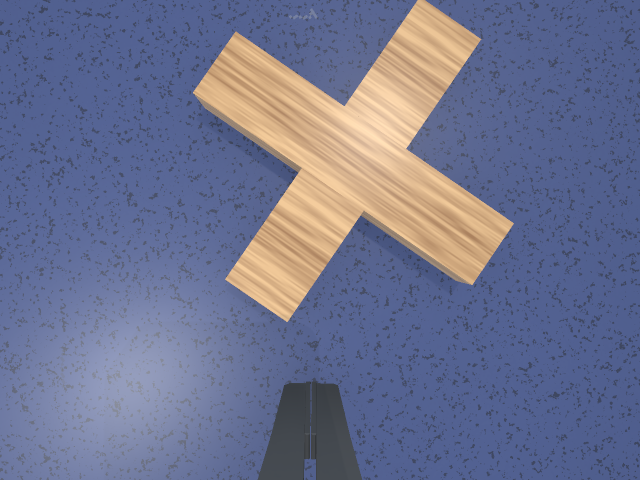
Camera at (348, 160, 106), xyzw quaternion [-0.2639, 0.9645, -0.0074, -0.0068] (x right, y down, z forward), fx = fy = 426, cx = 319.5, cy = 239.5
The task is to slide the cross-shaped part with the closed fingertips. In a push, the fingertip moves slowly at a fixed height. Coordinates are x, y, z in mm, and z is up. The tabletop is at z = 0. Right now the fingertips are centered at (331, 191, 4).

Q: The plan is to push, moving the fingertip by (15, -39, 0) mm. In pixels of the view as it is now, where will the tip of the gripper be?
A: (340, 220)

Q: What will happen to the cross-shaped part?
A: It slides, and turns clockwise by about 10° (seen from above).
